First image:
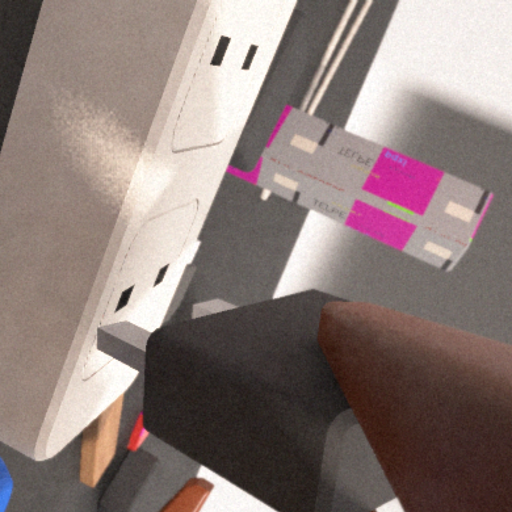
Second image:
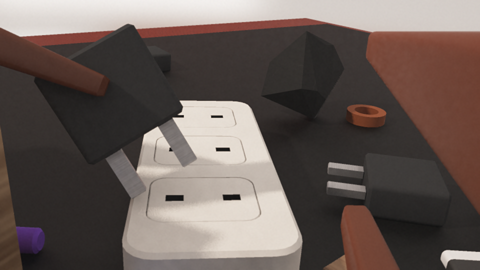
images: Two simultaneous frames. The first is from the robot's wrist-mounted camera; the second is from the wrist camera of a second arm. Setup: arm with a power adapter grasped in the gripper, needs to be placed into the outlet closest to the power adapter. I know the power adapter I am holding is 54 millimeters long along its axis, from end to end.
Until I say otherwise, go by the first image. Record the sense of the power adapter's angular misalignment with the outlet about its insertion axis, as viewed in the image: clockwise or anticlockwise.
anticlockwise
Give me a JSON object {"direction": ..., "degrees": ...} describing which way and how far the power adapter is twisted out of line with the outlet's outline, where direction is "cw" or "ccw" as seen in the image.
{"direction": "ccw", "degrees": 8.8}
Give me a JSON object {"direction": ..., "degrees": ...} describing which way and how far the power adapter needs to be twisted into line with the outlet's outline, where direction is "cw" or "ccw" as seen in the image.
{"direction": "cw", "degrees": 8.8}
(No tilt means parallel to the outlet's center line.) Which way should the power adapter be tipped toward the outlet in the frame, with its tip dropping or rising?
rising
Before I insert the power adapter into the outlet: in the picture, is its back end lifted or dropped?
Lifted
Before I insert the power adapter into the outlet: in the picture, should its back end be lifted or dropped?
Dropped
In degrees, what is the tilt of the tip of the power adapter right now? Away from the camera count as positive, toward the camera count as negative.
+34.7°
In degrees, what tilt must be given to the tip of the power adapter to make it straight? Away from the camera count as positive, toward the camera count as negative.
-34.7°
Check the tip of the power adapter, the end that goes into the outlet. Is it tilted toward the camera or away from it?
Away from it
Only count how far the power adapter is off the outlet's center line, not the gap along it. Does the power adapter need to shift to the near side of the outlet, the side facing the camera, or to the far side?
far
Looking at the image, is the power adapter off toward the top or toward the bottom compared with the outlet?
It's off toward the bottom of the image.
